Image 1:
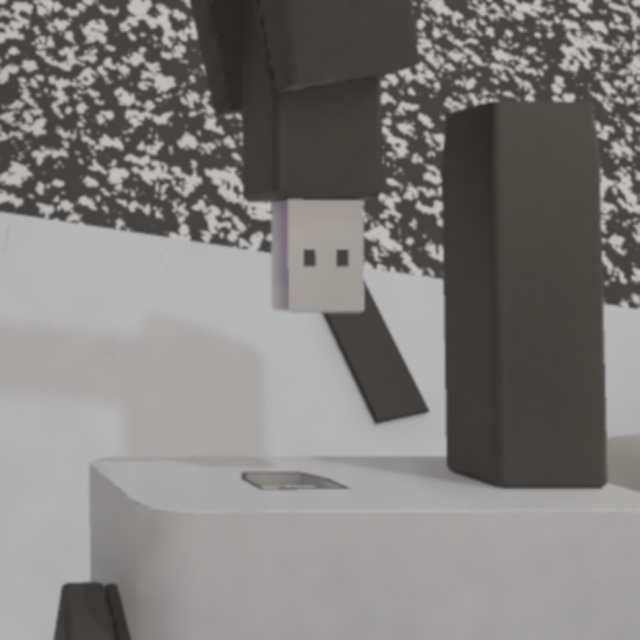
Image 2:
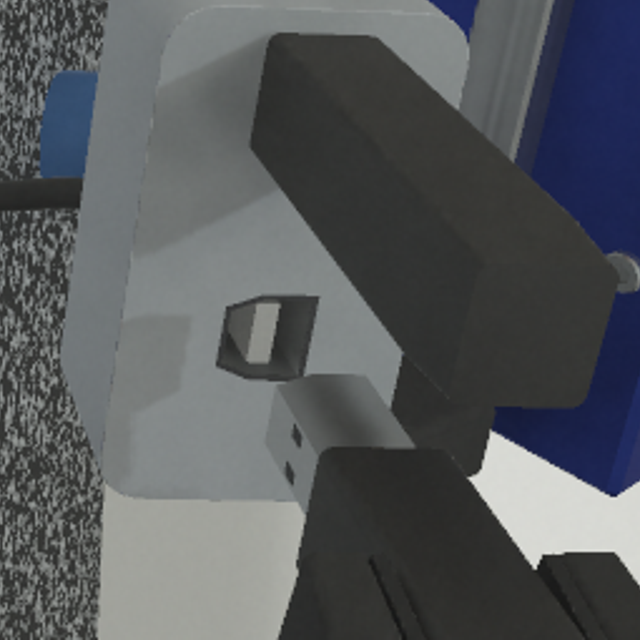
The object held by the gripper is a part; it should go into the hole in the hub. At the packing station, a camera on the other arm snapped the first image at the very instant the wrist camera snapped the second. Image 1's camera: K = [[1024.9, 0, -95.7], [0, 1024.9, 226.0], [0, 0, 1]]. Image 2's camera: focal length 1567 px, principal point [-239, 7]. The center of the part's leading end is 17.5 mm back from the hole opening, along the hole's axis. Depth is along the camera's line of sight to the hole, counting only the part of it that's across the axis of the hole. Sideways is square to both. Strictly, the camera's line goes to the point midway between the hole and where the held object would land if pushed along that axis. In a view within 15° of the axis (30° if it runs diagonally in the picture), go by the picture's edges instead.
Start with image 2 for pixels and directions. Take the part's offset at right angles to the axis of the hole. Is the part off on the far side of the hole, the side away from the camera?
No
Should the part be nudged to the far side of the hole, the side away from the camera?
Yes
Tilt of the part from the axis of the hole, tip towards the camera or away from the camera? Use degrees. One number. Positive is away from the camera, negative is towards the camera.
0
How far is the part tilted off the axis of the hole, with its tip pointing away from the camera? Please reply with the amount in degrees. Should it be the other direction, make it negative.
0
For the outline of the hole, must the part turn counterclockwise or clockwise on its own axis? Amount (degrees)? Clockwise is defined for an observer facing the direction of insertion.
0 degrees
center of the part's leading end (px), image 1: [311, 311]
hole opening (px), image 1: [288, 480]
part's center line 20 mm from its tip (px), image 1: [309, 126]
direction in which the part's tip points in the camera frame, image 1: [-0.01, 1.00, -0.04]
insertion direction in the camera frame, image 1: [-0.01, 1.00, -0.04]
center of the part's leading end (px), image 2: [312, 413]
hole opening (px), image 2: [265, 338]
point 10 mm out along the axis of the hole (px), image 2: [304, 400]
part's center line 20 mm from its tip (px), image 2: [415, 581]
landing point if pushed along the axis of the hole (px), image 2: [243, 301]
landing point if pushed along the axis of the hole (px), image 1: [313, 475]
